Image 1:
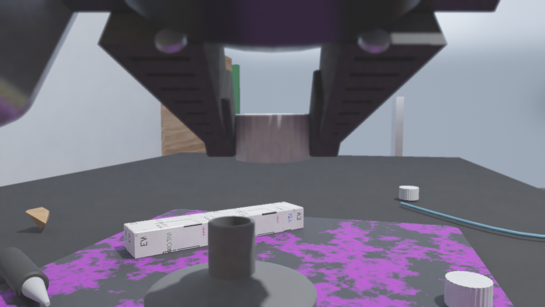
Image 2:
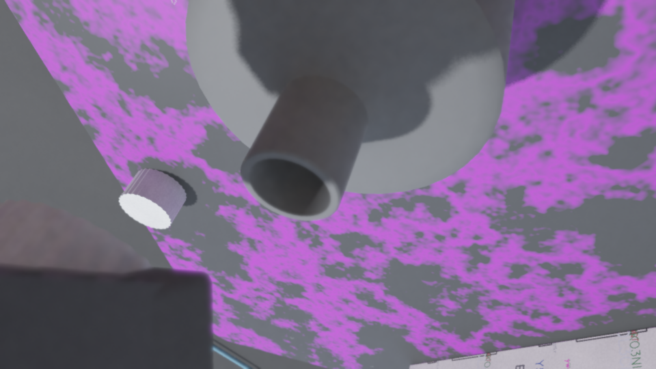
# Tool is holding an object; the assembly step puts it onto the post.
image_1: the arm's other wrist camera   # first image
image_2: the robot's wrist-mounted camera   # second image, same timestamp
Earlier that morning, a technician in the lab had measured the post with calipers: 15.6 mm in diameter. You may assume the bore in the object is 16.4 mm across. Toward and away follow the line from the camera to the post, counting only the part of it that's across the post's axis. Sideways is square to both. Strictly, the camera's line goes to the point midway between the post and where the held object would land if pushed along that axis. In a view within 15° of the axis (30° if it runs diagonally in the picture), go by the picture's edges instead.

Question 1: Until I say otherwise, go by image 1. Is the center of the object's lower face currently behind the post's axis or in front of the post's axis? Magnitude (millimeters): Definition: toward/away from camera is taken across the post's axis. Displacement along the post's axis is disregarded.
12.8 mm in front
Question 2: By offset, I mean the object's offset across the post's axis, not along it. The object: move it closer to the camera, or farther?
Farther
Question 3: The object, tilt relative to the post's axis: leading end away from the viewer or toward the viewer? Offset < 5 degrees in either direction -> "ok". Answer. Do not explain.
ok
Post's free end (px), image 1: (231, 220)
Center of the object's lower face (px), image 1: (272, 158)
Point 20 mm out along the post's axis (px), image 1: (230, 160)
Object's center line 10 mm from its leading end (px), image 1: (272, 124)
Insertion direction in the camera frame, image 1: [0.00, 1.00, 0.08]
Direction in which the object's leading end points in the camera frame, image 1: [0.01, 0.99, 0.10]
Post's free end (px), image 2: (289, 189)
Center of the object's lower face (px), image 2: (84, 261)
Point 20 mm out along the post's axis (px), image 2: (234, 311)
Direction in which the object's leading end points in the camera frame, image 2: [0.29, -0.73, 0.62]
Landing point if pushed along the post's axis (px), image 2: (174, 133)
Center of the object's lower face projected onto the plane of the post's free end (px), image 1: (272, 230)
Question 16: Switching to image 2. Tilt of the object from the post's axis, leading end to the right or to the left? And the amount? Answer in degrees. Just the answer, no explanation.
0 degrees
